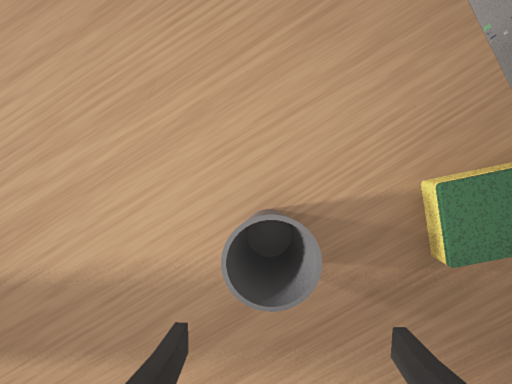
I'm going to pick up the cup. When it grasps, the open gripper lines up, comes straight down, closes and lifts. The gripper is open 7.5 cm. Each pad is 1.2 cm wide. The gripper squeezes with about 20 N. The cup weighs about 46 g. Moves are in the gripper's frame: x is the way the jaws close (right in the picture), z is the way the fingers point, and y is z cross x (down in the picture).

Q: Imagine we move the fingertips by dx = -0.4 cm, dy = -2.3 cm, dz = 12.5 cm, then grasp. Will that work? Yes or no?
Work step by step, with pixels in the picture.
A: Open fingertips: (223, 211) and (320, 213)
Their height above the table: 3.8 cm
Way in: clear.
The fingers overlap it by 3.7 cm from their tips.
They meet a corner or a slope.
That's too steep for friction to hold.
Answer: No
